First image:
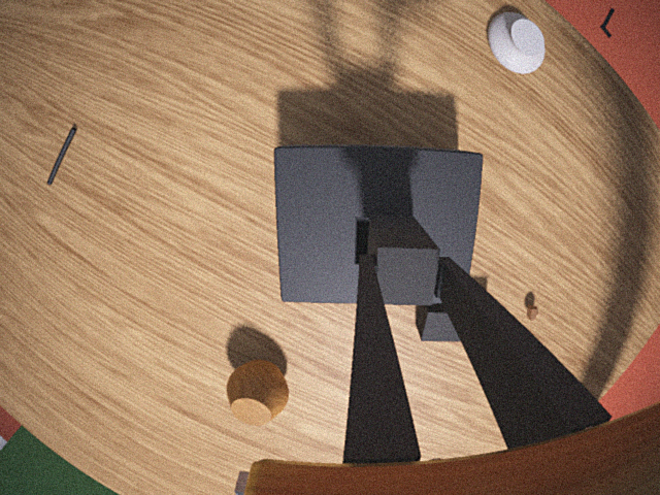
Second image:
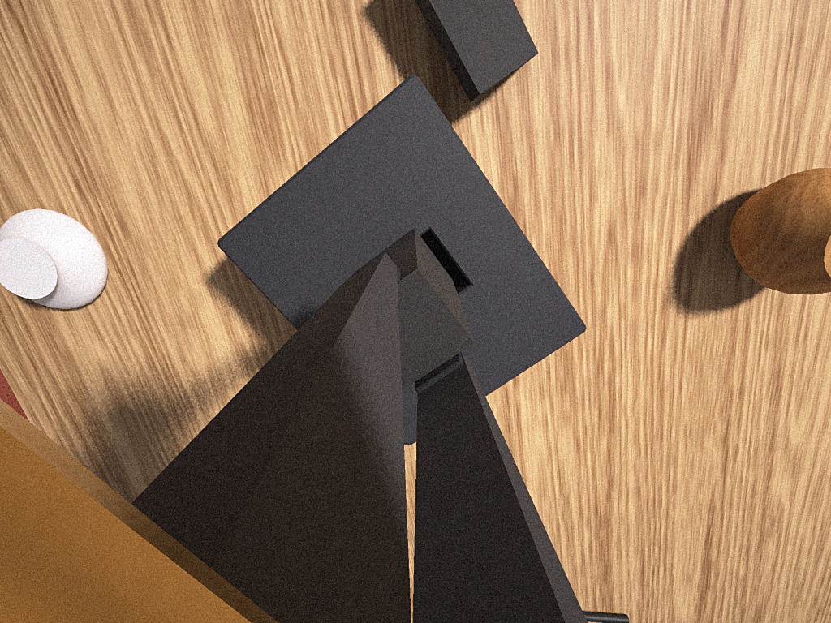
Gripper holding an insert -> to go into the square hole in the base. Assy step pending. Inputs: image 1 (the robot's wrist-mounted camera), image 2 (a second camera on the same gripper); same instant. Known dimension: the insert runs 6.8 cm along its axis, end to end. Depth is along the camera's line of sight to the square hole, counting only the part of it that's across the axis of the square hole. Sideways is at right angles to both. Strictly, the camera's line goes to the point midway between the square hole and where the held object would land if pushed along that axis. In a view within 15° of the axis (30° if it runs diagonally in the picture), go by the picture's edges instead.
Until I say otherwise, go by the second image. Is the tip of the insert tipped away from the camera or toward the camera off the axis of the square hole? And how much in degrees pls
Toward, 1.0°
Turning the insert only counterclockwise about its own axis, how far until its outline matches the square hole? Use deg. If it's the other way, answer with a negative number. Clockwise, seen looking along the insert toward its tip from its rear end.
+1.0
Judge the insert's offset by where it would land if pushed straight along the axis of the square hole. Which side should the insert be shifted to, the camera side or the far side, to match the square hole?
The far side, 3.5 mm.
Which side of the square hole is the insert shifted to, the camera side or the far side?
The camera side, 3.5 mm.
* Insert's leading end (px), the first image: (390, 237)
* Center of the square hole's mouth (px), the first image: (380, 241)
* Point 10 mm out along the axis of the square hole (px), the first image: (381, 246)
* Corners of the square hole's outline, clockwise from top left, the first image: (356, 218), (405, 218), (401, 263), (355, 263)
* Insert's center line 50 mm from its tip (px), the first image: (401, 264)
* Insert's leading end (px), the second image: (407, 273)
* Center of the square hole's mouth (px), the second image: (422, 278)
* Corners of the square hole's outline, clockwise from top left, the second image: (373, 272), (429, 229), (471, 285), (415, 324)
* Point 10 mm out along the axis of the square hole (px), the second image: (423, 284)
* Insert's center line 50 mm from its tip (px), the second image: (407, 312)
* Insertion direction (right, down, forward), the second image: [-0.03, -0.34, 0.94]
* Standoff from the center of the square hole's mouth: 2.2 mm
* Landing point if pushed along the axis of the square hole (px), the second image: (407, 272)
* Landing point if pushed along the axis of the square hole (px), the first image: (390, 236)
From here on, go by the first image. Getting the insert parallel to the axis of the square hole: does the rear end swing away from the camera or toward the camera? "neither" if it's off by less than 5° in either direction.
neither
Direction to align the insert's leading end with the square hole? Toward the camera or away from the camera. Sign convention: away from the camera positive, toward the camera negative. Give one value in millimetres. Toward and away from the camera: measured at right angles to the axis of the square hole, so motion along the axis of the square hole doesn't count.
+0.9
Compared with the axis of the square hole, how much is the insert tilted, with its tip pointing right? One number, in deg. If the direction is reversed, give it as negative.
+0.5
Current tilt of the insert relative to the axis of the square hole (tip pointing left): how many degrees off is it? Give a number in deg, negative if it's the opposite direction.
-0.5
